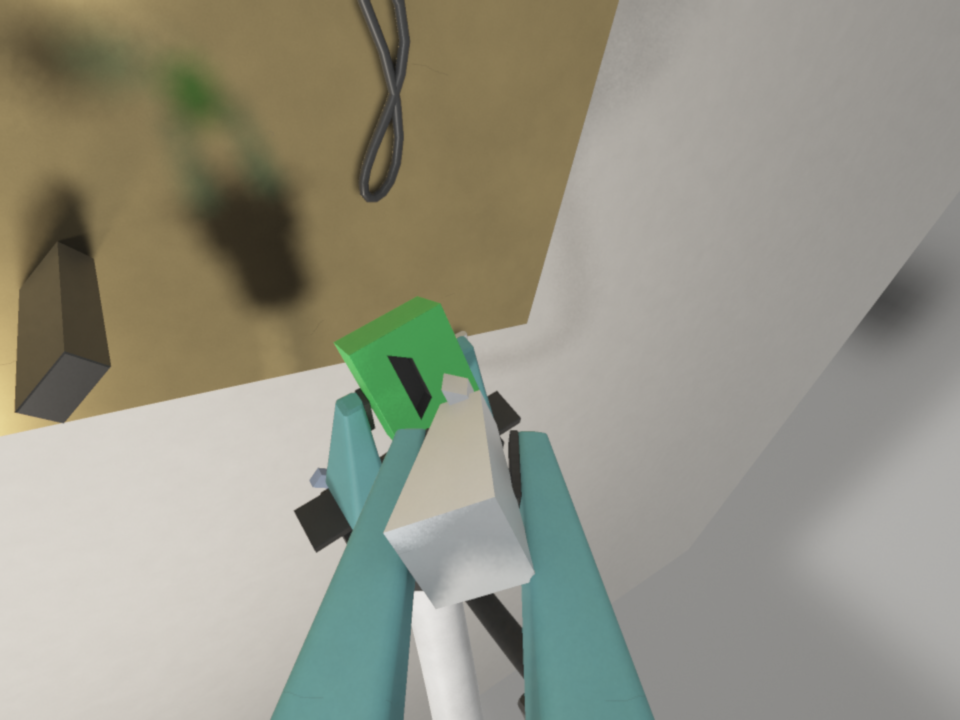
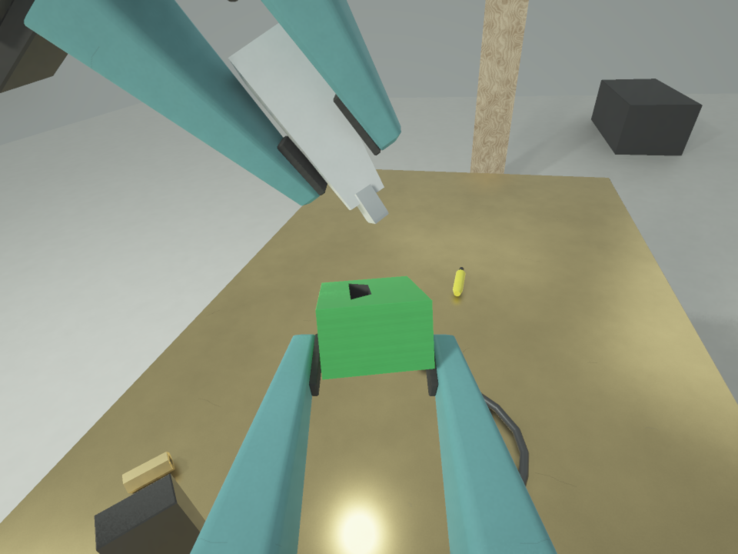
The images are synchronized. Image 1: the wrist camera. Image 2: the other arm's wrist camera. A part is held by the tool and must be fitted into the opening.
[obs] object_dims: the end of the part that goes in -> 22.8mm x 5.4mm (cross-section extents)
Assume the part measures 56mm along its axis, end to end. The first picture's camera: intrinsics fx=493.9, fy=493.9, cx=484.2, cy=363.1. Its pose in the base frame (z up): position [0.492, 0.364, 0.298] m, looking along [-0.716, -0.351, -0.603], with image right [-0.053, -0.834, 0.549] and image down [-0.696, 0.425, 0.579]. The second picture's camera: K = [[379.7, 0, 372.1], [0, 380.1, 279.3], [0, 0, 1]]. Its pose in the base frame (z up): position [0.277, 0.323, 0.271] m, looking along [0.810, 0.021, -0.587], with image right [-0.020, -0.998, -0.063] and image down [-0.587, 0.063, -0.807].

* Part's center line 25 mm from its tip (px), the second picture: x=332, y=148
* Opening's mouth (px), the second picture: x=359, y=290
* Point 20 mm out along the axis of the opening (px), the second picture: x=355, y=229

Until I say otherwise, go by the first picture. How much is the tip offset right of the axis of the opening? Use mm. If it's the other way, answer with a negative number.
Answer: +8.3

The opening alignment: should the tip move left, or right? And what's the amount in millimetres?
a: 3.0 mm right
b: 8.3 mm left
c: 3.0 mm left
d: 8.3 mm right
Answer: b
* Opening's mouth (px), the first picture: x=413, y=383
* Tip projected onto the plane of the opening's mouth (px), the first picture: x=437, y=380
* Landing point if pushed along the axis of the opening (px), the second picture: x=383, y=290
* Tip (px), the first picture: x=469, y=401
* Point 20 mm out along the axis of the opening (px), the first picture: x=438, y=401

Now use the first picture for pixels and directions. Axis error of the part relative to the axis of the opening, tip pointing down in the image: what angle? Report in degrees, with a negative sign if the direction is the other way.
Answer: -12

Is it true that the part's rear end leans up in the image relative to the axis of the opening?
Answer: No
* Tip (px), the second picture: x=378, y=218

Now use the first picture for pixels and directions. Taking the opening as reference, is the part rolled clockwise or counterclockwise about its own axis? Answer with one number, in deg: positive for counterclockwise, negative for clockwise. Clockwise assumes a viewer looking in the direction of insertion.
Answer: +1
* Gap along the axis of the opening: 23.0 mm
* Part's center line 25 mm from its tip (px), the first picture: x=467, y=454

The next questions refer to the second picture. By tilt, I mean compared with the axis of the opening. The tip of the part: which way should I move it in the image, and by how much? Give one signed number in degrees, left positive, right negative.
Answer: 30°

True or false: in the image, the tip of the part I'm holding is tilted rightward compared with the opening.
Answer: True
